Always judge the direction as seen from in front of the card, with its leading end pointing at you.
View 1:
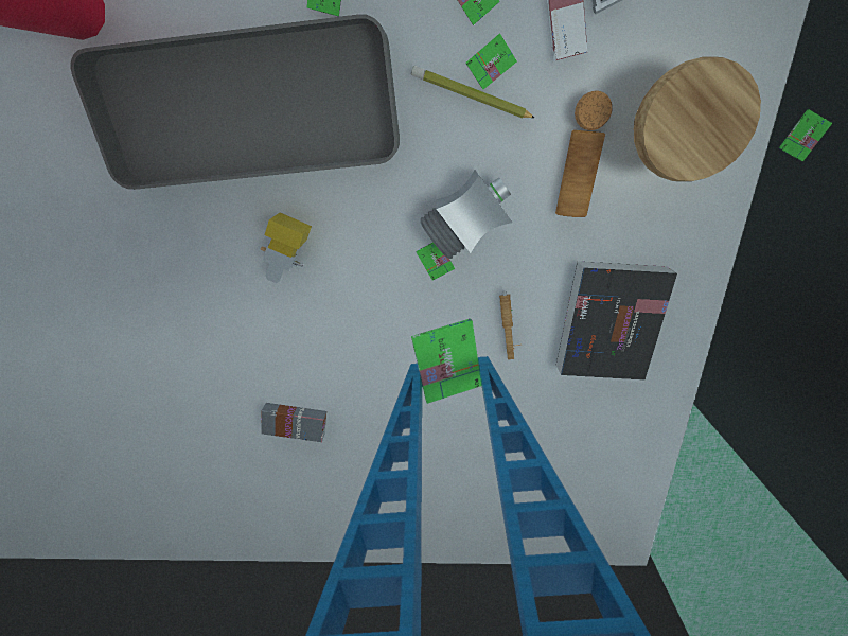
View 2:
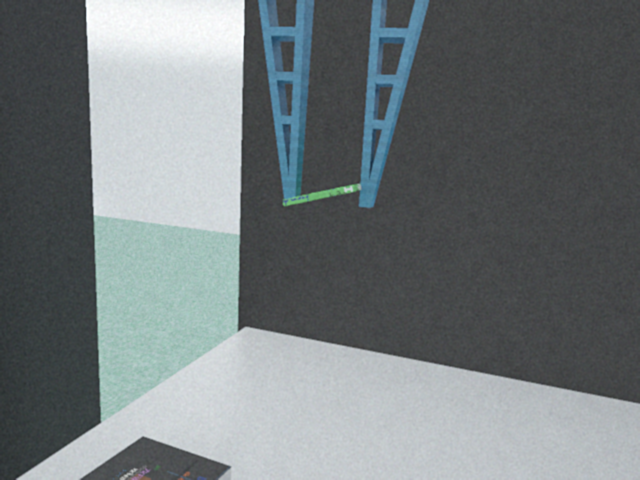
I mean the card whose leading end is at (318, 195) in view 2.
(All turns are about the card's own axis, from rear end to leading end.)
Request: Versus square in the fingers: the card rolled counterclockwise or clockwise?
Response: Counterclockwise

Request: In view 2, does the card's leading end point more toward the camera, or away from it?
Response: Toward
